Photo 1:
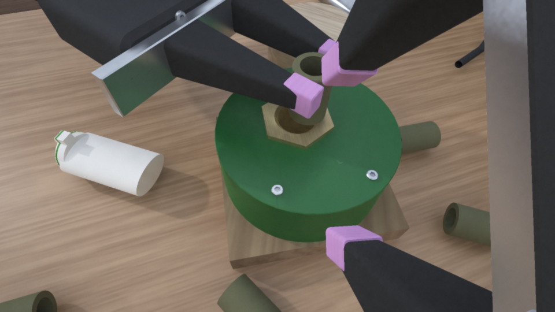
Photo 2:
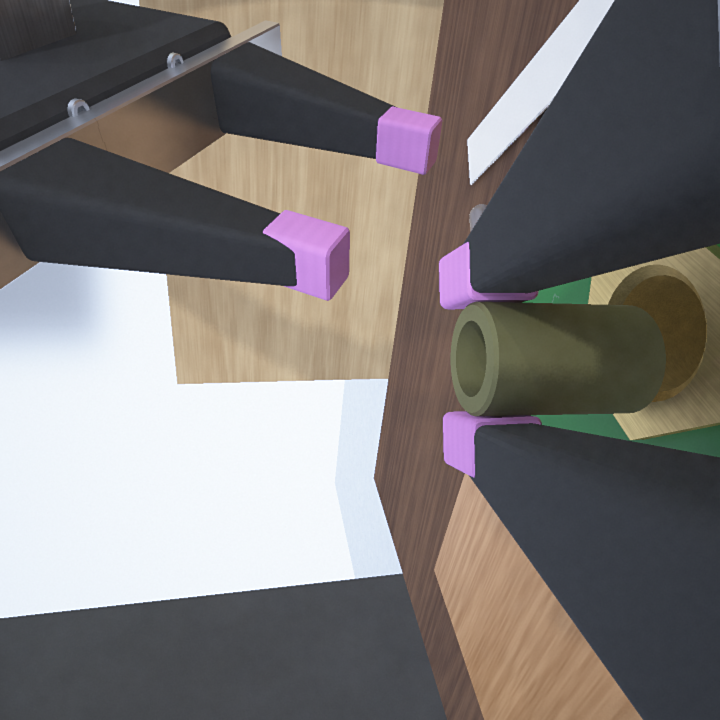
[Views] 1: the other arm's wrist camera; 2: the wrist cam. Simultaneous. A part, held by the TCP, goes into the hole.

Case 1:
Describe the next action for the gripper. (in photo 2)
Shift the part 4 mm up in the image and 3 mm towards the camera. Then slide it straight in.
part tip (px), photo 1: (307, 110)
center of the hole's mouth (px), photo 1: (297, 116)
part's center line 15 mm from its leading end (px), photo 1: (310, 89)
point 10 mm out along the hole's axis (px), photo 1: (298, 102)
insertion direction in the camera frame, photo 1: [-0.02, 0.56, 0.83]
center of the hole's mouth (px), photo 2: (648, 333)
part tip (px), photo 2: (624, 359)
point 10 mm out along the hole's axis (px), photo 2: (596, 334)
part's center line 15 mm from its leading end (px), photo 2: (546, 359)
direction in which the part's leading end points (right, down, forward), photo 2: [0.98, 0.00, 0.19]
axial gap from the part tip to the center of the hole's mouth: 2 mm
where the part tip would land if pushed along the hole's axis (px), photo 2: (635, 359)
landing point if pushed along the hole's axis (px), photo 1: (306, 113)
